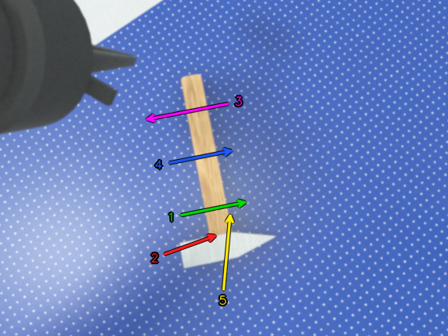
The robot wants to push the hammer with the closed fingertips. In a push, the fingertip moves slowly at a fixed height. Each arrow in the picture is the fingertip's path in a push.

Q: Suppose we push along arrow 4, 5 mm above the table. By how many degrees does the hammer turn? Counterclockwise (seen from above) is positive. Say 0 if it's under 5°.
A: -23
